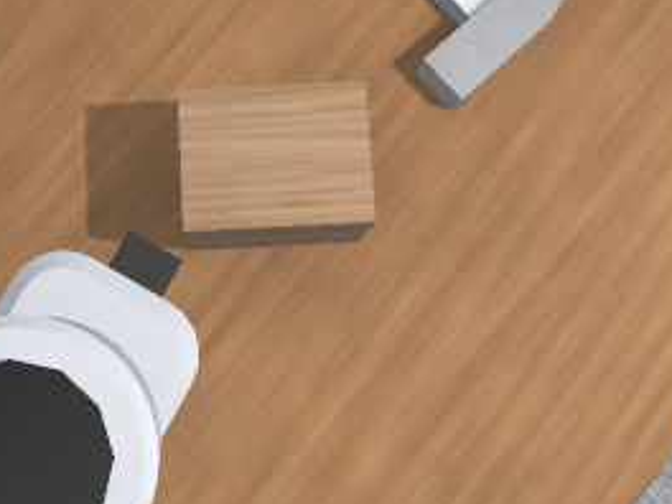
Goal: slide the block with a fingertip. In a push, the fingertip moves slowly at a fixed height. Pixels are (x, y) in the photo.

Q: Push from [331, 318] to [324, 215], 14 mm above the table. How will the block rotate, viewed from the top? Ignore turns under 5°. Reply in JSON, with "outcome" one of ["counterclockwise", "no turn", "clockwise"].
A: {"outcome": "counterclockwise"}
